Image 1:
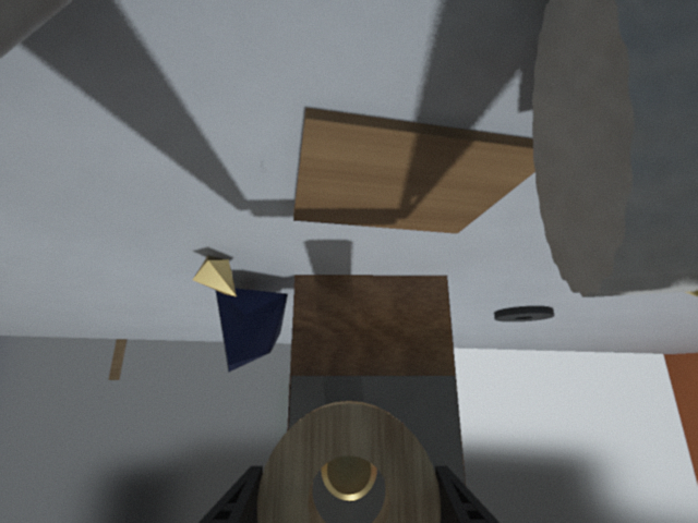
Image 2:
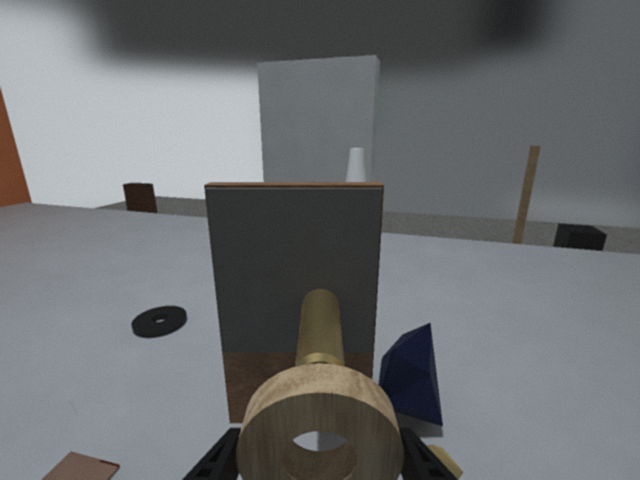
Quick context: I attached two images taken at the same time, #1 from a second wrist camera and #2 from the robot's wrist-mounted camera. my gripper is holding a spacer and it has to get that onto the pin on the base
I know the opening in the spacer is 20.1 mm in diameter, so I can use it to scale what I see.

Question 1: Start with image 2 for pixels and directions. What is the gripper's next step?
It's lined up and straight, so guide it straight on.
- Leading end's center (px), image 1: (348, 488)
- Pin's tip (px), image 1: (349, 469)
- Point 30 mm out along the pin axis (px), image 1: (349, 498)
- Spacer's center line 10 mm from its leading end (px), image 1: (348, 500)
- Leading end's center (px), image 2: (320, 425)
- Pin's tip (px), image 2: (319, 378)
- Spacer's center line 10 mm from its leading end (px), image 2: (320, 456)
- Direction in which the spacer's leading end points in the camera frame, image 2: [0.00, -0.31, 0.95]
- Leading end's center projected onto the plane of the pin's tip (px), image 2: (320, 377)
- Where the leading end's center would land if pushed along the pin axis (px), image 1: (348, 470)
